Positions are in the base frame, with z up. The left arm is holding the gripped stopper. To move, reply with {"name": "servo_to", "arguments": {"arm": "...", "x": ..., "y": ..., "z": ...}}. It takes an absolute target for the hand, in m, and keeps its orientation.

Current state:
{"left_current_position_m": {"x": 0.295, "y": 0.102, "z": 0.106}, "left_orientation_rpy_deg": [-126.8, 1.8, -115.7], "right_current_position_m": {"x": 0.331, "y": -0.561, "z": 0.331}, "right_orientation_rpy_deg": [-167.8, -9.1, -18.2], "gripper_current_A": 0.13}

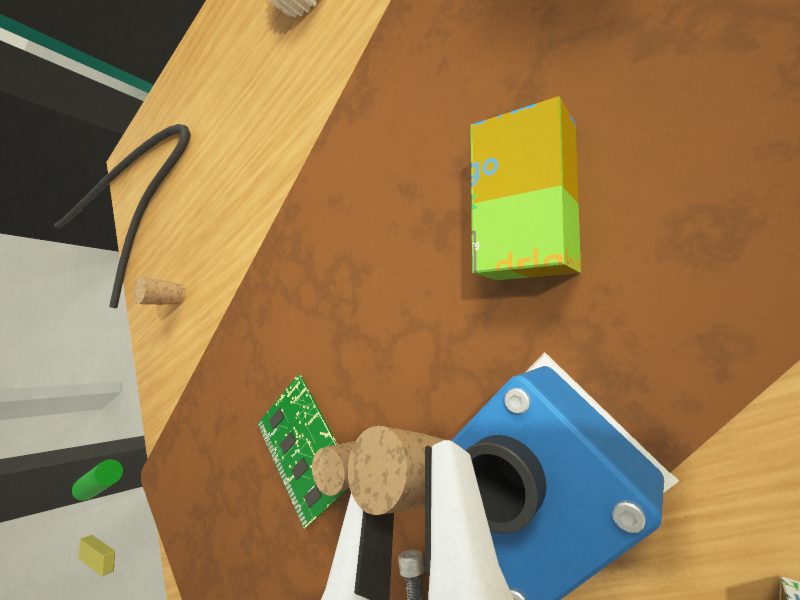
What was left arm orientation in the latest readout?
[-126.8, 1.8, -115.7]
